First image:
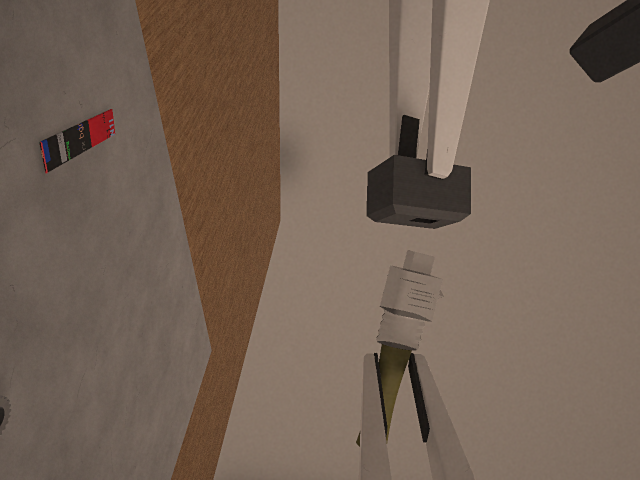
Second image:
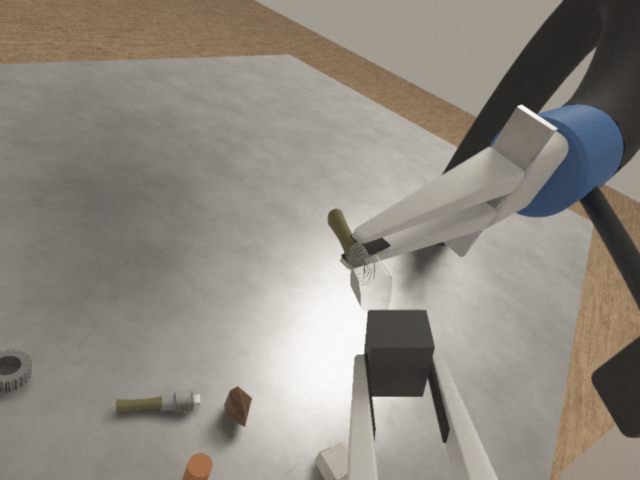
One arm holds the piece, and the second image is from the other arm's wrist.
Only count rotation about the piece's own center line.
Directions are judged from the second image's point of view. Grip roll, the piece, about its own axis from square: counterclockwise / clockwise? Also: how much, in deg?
Counterclockwise, 17 degrees
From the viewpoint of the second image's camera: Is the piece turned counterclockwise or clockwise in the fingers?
Counterclockwise
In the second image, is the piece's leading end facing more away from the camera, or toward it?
Toward
